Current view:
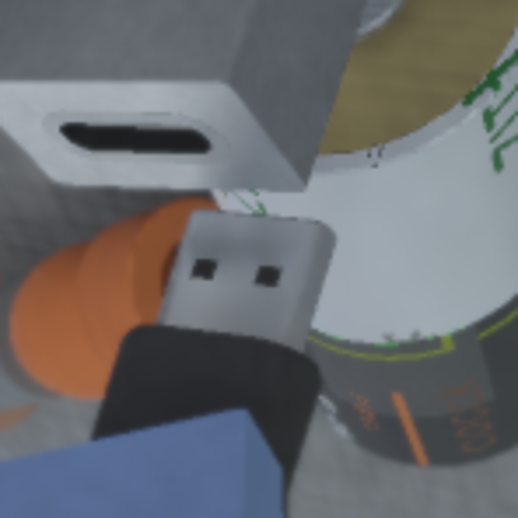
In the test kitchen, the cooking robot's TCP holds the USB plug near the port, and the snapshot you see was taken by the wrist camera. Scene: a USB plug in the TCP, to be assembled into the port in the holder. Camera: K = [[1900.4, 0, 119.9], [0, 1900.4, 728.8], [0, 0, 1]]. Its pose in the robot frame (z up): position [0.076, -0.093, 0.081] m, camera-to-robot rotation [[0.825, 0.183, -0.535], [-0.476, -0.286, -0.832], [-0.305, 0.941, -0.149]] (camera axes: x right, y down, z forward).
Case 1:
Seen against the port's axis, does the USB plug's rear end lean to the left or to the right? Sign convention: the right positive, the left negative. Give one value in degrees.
1

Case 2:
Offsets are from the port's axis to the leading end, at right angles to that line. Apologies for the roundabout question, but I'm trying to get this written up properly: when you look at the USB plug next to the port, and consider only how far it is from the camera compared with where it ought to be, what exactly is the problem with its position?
It's too far from the camera

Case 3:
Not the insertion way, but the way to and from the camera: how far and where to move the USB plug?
3.8 mm closer to the camera

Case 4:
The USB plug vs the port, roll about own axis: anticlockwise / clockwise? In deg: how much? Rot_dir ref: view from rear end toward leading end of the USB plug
4° clockwise

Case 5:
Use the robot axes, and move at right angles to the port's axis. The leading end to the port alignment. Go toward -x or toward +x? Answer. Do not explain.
-x

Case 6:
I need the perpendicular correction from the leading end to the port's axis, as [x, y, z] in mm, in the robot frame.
[-3.8, 7.5, 0.0]

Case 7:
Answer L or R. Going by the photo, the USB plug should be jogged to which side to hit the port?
L

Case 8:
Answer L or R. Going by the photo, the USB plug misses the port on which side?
R

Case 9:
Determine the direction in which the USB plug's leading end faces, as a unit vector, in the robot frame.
[0.02, 0.05, -1.00]

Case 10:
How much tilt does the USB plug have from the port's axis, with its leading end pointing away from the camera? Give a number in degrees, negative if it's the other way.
-3

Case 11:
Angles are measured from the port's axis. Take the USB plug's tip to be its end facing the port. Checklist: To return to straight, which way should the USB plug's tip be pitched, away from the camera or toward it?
The tip should be pitched 3° away from the camera.

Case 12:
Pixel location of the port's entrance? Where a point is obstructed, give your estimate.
[134, 137]

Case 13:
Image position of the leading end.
[264, 222]

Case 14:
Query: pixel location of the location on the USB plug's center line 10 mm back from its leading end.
[206, 406]

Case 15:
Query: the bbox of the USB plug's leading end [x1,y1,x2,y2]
[191, 206, 339, 239]

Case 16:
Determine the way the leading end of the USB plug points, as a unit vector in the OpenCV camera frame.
[0.30, -0.95, 0.10]

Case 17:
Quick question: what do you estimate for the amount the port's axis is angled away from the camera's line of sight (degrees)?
65

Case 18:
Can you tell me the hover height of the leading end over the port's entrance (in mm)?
0.3

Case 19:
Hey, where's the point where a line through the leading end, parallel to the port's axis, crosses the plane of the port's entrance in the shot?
[265, 218]

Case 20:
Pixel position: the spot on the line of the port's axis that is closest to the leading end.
[133, 142]
